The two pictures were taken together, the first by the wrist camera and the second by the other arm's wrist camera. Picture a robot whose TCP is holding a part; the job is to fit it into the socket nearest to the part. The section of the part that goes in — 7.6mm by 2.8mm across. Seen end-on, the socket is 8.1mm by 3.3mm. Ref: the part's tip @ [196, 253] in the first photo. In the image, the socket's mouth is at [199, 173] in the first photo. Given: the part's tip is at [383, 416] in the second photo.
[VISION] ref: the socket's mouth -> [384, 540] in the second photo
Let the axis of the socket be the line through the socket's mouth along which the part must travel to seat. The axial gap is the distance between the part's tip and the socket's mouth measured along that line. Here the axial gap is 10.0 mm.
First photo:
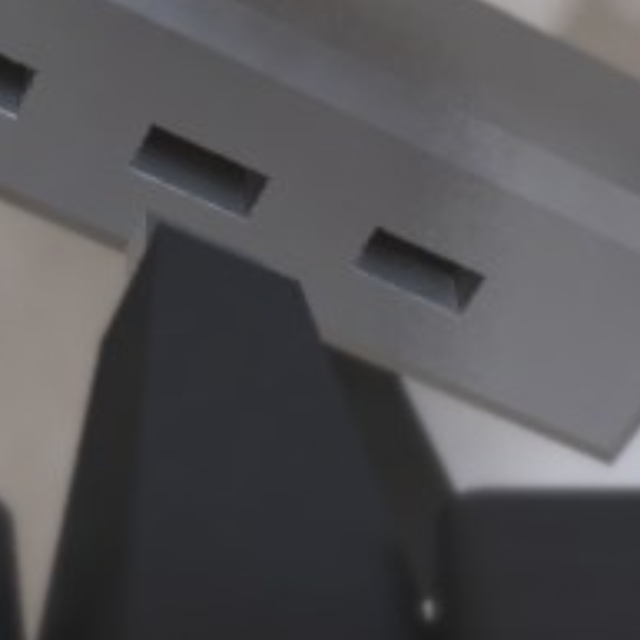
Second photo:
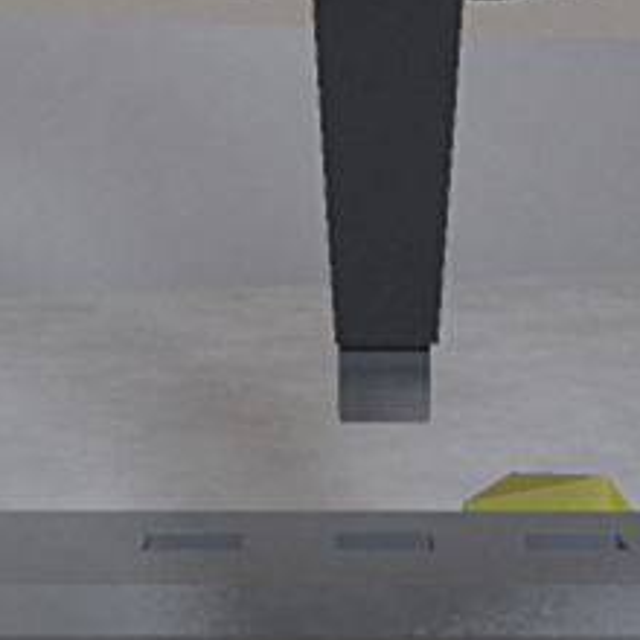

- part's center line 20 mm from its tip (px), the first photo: [206, 427]
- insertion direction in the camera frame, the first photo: [-0.01, -0.57, 0.82]
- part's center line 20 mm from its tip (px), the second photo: [383, 179]
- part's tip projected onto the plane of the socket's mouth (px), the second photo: [384, 540]
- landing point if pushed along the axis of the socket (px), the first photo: [199, 173]
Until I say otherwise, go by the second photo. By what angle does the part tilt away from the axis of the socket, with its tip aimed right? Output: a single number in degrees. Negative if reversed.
0
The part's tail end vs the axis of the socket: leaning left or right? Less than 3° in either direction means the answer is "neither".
neither
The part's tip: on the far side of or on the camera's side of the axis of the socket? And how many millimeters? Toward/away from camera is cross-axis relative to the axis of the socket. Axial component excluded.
0.0 mm
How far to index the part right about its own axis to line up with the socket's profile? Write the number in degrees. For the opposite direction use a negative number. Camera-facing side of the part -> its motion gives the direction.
-1
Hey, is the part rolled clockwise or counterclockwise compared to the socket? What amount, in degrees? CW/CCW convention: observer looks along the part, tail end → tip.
1° counterclockwise
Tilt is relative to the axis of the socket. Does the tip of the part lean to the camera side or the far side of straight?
It leans to the far side, by 6°.
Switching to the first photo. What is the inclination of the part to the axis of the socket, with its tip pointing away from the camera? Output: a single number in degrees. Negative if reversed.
6
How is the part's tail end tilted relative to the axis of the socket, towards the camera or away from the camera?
towards
